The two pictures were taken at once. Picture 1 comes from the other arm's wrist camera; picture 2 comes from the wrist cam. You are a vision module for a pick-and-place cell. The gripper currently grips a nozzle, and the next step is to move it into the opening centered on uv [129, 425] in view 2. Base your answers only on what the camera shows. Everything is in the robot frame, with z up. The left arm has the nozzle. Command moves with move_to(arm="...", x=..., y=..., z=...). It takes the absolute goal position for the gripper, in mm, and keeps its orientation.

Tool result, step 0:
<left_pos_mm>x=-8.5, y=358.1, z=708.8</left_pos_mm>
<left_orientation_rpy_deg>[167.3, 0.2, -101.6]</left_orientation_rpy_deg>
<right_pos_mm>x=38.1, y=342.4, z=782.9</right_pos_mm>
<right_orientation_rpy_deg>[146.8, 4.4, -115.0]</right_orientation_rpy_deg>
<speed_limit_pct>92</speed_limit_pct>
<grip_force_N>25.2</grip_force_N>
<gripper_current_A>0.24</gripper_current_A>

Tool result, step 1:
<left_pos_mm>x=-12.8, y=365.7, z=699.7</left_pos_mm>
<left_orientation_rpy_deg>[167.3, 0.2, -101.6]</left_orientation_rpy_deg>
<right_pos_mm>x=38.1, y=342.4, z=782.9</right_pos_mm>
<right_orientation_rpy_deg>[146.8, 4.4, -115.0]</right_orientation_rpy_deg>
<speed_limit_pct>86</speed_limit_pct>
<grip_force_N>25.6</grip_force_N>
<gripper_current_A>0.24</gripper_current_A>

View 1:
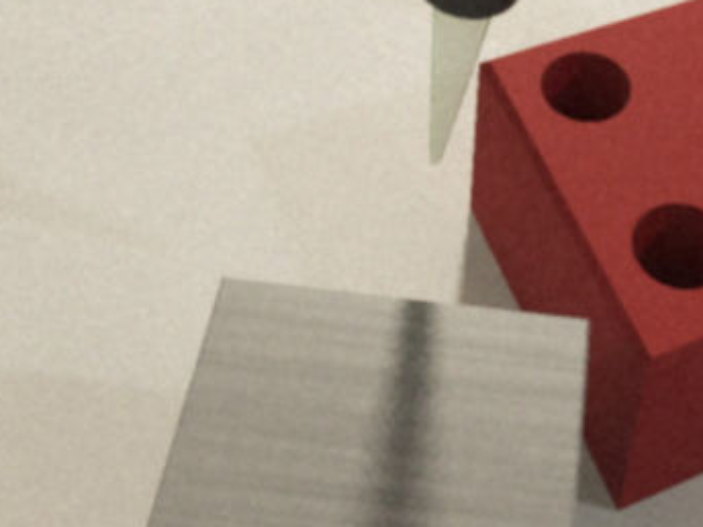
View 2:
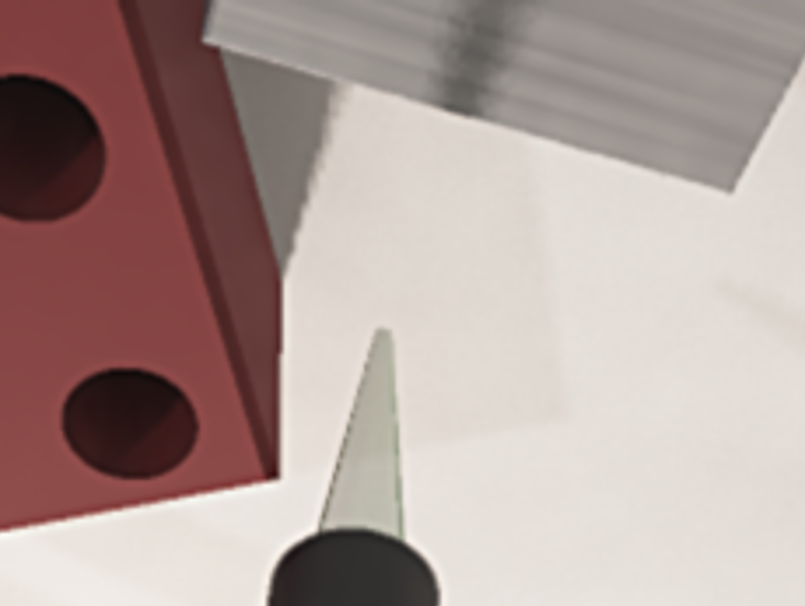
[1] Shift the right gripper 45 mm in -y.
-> move_to(arm="right", x=38.1, y=297.4, z=782.9)
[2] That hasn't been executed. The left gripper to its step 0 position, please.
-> move_to(arm="left", x=-8.5, y=358.1, z=708.8)
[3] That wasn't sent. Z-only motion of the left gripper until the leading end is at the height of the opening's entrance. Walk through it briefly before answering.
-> Now at x=-12.8, y=365.7, z=699.7
Move by x=0.0, y=0.0, z=-3.9
x: -12.8 + 0.0 = -12.8
y: 365.7 + 0.0 = 365.7
z: 699.7 - 3.9 = 695.8
So: move_to(arm="left", x=-12.8, y=365.7, z=695.8)
